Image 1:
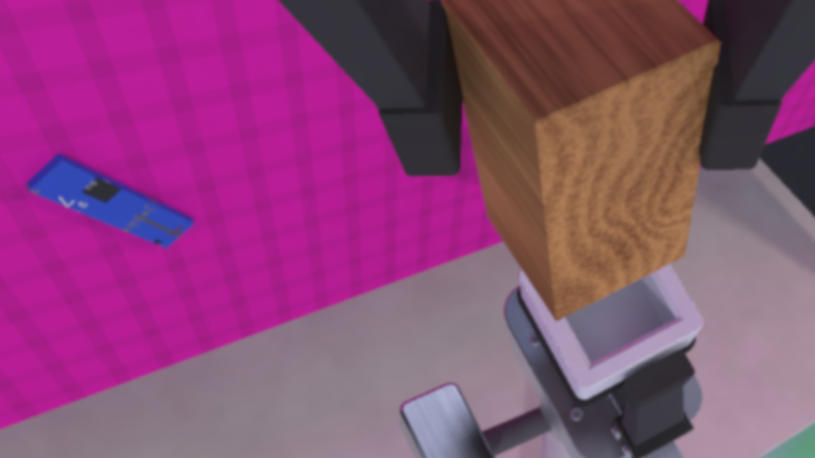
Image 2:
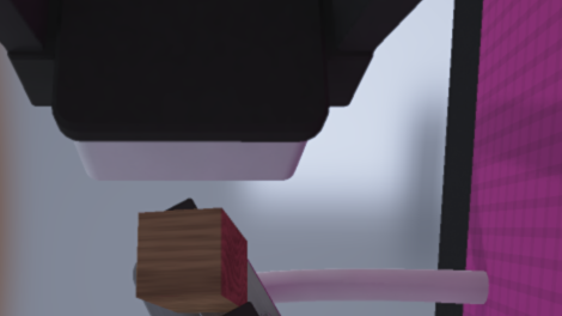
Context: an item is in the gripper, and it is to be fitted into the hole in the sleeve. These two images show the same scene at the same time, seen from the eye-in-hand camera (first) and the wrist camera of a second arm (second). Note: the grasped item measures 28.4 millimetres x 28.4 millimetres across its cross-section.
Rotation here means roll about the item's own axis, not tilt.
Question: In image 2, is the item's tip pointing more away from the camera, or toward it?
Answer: toward

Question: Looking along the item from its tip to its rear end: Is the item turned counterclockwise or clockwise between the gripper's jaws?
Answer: clockwise

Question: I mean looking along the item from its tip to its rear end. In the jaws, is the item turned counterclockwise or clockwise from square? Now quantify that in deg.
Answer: clockwise, 29°

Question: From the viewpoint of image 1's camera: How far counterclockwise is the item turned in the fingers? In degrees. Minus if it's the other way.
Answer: +29

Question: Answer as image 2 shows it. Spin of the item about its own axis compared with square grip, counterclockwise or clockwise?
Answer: clockwise
